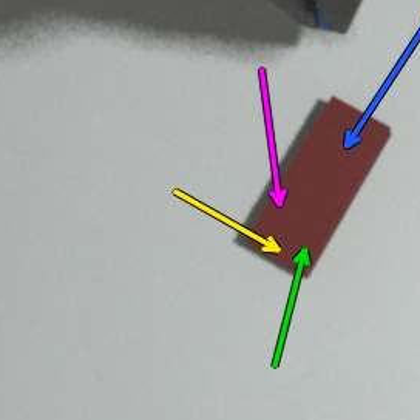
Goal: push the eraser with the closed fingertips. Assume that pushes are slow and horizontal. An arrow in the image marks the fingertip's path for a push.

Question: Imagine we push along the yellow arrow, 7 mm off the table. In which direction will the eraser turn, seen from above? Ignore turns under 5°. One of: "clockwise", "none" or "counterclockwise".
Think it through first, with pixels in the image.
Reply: The push goes from (175, 191) to (277, 249).
In the image, it goes mostly right.
The center of mass is at (320, 186).
The push's line passes below the center of mass.
Pushing right, below the center of mass, turns it counterclockwise.
Answer: counterclockwise
